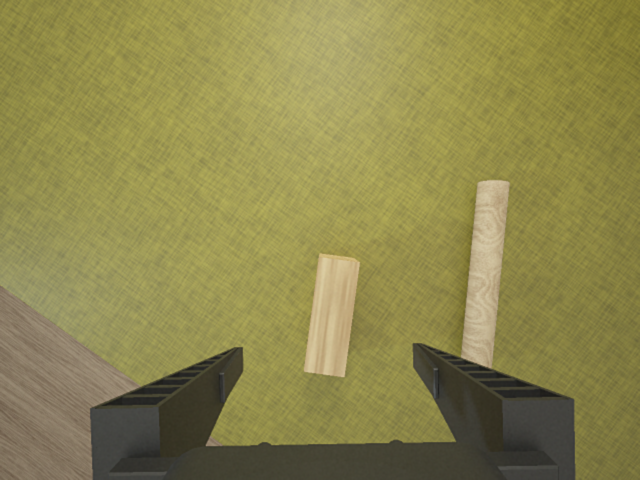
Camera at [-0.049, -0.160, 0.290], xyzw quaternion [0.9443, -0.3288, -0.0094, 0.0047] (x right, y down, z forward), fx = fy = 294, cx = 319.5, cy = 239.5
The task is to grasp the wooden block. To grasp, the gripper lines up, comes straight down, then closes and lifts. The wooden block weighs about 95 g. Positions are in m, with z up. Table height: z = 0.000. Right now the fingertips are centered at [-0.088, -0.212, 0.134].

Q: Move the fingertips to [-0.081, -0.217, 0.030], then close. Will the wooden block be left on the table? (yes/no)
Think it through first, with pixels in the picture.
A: Open fingertips: [285, 309] and [387, 306]
Their height above the table: 0.030 m
Way in: clear.
The fingers overlap it by 0.019 m from their tips.
Width at the pads: 0.036 m
Once gripped, the pads press on it about 10° from head-on.
Weight: about 95 g
Center of mass: [330, 309], 0.003 m horizontally from the middle of where it's gripped
The pads can hold that.
Answer: no
